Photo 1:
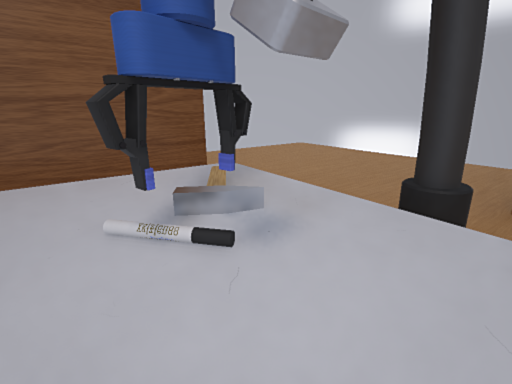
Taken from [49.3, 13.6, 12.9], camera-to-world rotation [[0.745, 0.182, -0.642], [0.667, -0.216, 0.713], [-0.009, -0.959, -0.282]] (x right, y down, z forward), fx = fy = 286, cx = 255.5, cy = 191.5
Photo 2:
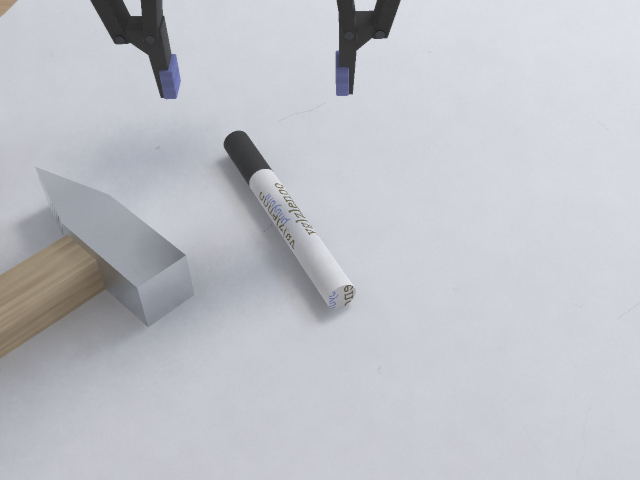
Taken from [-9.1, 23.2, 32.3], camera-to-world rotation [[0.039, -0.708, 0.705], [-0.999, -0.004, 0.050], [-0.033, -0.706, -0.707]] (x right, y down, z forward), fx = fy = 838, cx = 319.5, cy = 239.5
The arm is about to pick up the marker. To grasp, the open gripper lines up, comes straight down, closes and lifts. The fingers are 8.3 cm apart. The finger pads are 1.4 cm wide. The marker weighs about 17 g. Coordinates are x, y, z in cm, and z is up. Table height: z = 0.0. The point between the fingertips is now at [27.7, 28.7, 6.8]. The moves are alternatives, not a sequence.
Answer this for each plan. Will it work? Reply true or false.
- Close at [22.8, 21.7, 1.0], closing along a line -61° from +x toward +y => false
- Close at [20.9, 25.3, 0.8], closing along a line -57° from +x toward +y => true
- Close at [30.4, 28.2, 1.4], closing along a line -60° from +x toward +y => false
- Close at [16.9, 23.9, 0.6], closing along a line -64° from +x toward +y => false
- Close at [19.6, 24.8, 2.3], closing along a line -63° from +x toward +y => false
